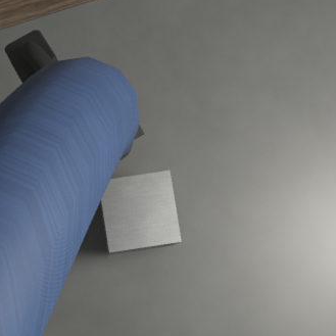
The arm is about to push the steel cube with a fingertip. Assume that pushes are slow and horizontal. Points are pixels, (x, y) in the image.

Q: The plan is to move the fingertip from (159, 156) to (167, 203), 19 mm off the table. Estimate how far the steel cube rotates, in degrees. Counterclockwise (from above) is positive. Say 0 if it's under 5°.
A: -26
